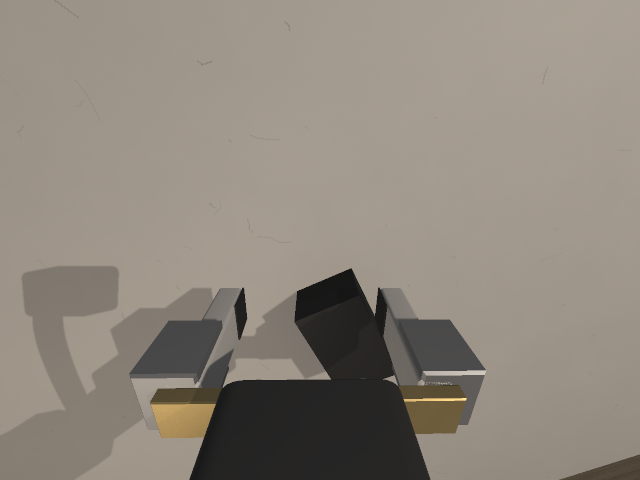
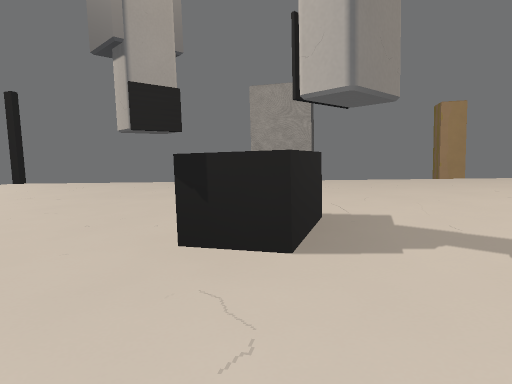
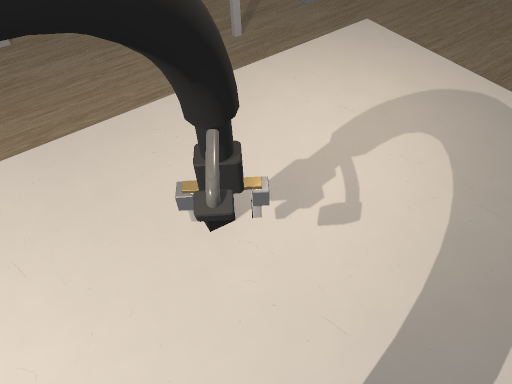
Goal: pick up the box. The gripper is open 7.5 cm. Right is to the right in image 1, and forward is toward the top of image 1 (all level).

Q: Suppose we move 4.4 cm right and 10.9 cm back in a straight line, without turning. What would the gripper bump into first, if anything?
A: Nothing
